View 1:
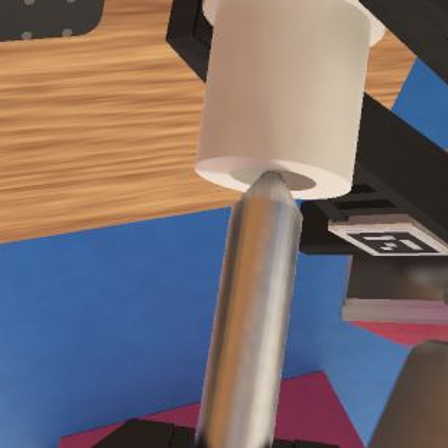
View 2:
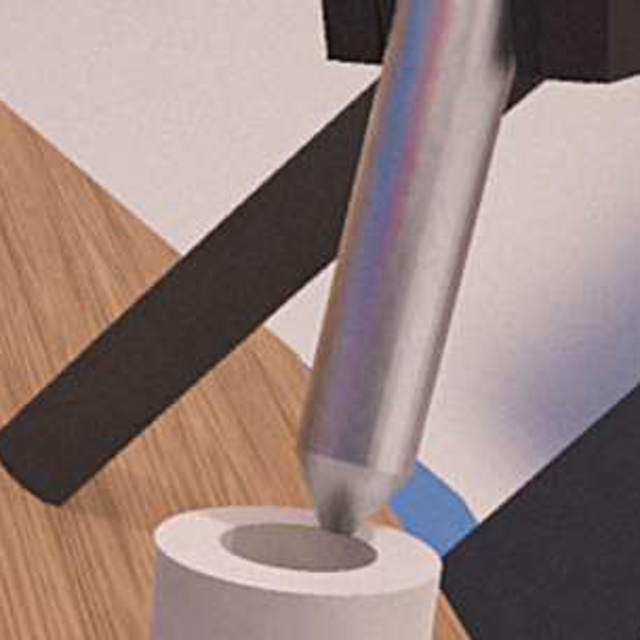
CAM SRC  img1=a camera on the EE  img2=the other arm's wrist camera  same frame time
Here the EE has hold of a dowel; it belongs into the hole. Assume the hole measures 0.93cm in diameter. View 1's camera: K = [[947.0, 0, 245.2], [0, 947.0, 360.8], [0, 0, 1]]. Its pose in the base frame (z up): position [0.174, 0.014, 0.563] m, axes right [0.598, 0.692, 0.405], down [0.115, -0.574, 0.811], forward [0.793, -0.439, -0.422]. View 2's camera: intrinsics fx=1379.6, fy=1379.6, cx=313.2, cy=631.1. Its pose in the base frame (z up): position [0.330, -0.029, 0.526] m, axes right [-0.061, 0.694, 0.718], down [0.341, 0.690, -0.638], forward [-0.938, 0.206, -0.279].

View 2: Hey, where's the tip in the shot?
(335, 532)
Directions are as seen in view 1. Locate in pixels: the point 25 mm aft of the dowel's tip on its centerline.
(238, 412)
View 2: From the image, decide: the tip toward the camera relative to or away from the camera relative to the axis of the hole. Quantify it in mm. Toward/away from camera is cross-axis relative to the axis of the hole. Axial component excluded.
Away, 2.7 mm
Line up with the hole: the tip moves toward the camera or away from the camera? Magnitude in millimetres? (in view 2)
Toward, 2.7 mm
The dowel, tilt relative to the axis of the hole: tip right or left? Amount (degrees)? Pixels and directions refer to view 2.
Left, 7°
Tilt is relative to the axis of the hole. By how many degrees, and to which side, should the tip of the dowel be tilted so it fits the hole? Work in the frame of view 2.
7° to the right
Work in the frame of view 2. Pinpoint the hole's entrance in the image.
(298, 546)
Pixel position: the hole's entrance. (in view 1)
(272, 179)
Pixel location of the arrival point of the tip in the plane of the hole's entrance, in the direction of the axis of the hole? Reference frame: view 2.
(335, 537)
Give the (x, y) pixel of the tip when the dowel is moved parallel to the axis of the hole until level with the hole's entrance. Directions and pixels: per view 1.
(273, 171)
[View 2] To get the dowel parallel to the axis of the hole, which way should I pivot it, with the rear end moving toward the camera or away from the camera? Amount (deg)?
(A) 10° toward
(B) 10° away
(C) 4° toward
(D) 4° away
A
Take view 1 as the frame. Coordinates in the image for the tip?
(272, 174)
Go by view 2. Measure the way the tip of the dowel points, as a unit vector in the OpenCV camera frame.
[-0.23, 0.96, 0.18]
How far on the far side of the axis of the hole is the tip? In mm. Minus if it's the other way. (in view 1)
-3.4
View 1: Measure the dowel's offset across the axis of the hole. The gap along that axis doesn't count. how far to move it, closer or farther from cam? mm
farther, 3.4 mm
